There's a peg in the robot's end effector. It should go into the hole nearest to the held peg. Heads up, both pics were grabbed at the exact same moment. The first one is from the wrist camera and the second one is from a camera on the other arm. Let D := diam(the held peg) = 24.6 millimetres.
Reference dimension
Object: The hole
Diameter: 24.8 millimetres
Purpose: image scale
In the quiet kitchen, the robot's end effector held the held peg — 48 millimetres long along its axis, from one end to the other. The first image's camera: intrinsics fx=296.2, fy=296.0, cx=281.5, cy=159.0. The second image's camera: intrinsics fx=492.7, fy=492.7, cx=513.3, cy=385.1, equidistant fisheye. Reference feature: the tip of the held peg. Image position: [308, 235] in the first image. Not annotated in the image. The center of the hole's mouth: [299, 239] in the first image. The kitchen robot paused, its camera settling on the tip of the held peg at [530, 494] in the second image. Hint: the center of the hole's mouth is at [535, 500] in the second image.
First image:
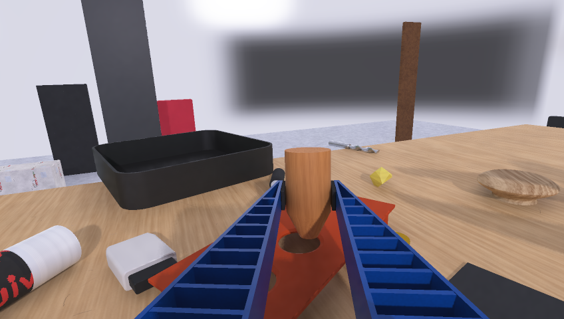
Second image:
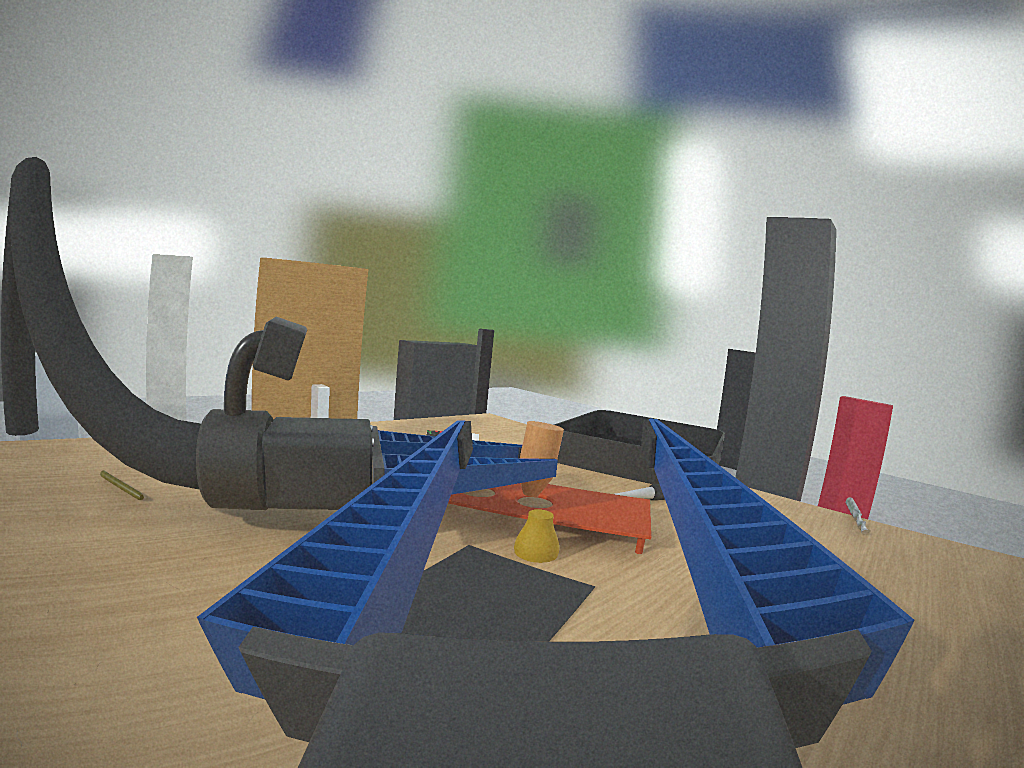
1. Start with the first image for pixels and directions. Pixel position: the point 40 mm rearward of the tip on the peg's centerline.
[307, 164]
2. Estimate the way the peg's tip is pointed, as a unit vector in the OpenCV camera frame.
[0.03, 0.99, 0.16]
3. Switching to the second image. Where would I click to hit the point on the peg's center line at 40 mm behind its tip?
[543, 437]
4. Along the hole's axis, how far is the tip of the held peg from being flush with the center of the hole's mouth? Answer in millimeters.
6.7 mm
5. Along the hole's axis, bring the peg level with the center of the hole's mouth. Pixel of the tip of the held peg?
[529, 503]
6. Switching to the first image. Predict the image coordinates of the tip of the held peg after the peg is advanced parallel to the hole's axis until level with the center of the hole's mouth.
[309, 246]
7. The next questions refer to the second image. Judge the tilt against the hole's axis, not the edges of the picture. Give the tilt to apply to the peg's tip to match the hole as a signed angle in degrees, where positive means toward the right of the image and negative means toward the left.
+5.5°
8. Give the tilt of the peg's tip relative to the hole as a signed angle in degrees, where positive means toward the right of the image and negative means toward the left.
-5.5°
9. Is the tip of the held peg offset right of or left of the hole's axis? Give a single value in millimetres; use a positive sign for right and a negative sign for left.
-3.8
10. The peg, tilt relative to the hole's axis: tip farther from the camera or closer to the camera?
Closer
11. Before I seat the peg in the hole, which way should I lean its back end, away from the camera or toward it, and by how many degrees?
Toward the camera, by 2.6 degrees.
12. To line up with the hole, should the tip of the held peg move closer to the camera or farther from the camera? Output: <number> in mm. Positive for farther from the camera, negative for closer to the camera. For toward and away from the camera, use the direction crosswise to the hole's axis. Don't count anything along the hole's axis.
7.7
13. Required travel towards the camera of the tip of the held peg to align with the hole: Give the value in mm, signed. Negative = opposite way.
-7.7
